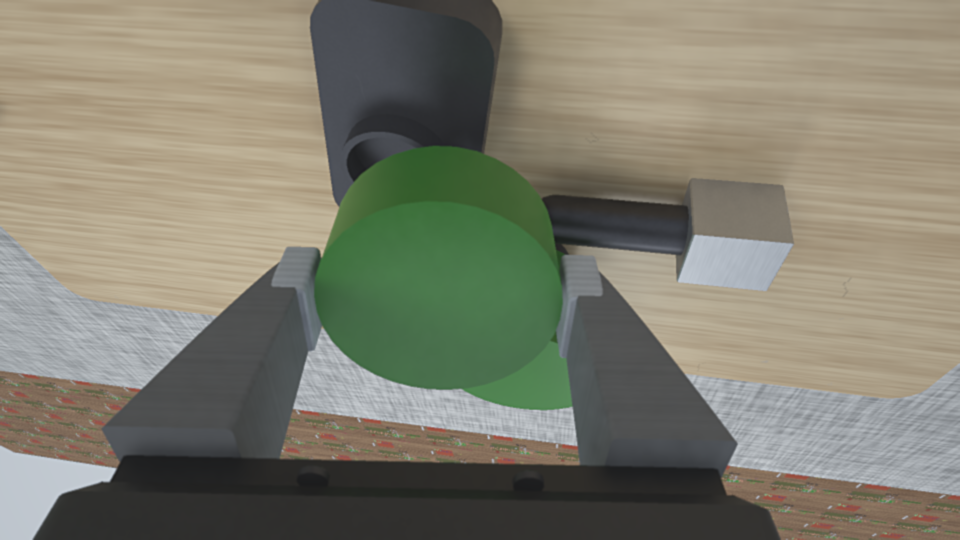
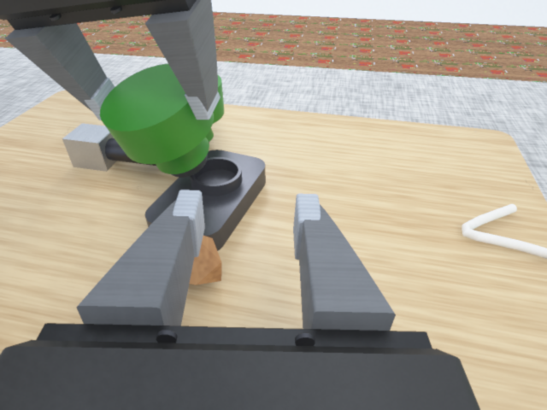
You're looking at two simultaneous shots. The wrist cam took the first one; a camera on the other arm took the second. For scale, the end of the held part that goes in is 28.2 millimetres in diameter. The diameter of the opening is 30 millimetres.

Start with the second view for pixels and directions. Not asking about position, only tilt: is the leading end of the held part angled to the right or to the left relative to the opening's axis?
Right
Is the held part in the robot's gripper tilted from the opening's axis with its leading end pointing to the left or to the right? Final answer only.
Right
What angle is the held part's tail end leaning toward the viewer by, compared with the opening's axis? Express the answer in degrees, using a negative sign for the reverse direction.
10
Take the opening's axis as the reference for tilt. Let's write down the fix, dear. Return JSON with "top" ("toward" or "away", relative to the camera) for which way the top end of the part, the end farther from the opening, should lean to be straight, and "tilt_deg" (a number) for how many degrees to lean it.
{"top": "away", "tilt_deg": 10}
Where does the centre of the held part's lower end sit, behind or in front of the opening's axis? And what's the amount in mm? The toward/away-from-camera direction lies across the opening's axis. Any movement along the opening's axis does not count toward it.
Behind, 7.6 mm
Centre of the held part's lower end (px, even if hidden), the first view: (448, 188)
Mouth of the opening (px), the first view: (392, 174)
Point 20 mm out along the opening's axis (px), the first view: (376, 221)
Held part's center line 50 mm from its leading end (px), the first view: (440, 293)
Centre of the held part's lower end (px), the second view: (187, 162)
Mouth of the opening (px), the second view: (215, 170)
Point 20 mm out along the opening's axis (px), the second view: (212, 144)
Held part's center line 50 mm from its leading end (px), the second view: (152, 102)
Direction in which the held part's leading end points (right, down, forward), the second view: [0.22, 0.59, 0.77]
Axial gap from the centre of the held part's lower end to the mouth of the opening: 4.4 mm
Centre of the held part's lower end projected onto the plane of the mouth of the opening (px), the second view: (188, 167)
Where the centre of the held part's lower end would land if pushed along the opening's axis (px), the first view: (451, 178)
